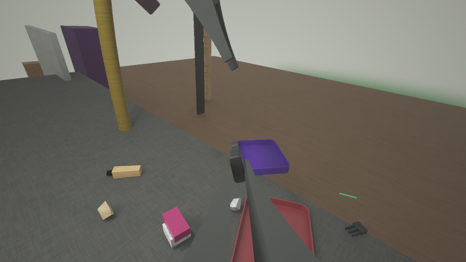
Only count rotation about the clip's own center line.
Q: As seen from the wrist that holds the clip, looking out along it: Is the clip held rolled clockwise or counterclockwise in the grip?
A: counterclockwise
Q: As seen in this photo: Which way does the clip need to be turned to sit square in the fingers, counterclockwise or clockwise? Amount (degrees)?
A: clockwise, 12°
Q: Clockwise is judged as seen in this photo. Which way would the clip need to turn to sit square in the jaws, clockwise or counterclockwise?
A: clockwise
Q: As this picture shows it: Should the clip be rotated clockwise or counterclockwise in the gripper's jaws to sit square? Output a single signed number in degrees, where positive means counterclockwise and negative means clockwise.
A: -12
